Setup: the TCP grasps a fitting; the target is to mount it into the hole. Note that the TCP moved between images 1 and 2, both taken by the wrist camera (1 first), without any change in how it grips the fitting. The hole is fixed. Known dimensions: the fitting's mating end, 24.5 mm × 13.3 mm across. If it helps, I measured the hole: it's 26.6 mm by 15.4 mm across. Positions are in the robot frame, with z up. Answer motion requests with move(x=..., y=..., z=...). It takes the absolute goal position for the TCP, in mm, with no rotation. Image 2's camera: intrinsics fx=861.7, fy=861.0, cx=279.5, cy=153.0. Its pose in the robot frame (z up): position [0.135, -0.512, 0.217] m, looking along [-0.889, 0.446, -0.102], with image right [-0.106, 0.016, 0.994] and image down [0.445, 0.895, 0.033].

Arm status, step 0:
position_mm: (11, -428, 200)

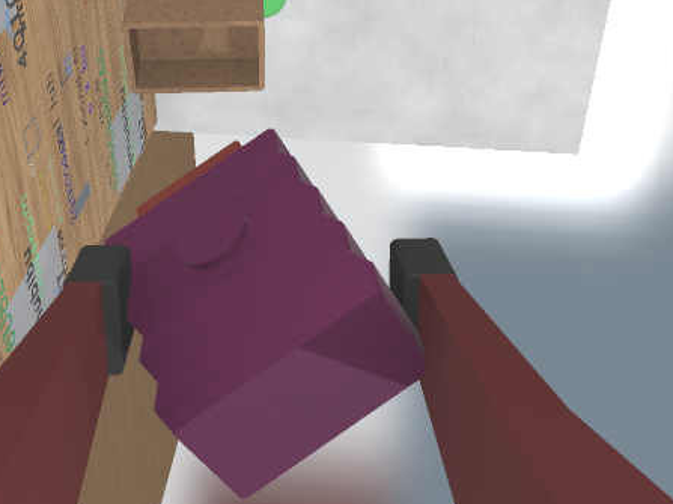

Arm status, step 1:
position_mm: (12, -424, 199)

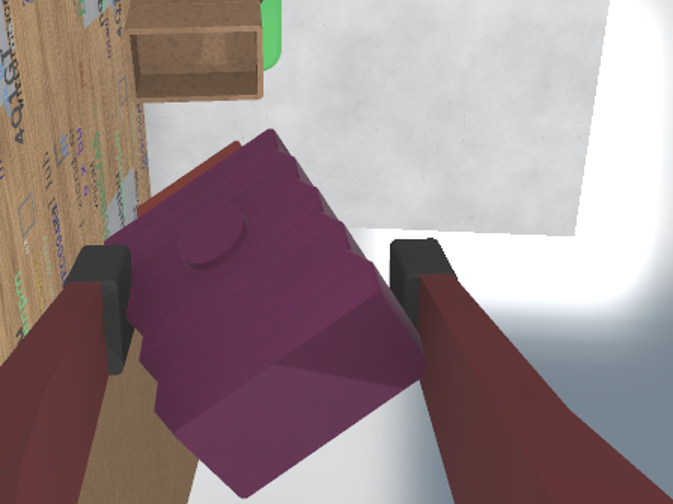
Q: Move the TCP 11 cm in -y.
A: move(x=12, y=-534, z=199)
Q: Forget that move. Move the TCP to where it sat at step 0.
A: move(x=11, y=-428, z=200)
